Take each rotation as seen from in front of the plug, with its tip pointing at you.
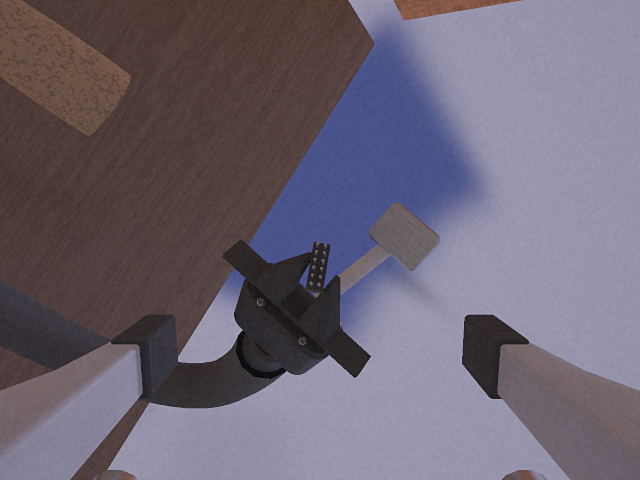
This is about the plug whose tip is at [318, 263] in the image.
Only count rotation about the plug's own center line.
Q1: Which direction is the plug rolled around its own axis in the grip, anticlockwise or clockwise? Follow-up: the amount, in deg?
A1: 32° anticlockwise
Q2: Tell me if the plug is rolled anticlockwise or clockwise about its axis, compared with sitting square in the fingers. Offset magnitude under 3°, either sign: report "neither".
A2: Anticlockwise
